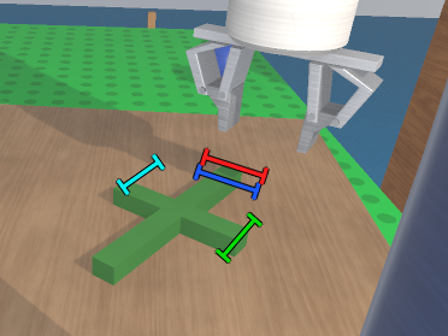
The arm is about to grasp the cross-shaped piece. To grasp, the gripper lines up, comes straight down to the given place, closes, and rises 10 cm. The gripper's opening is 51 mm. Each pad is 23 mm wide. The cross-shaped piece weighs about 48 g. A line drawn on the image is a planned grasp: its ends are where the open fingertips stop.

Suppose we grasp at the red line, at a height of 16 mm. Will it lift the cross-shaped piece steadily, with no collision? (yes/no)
no
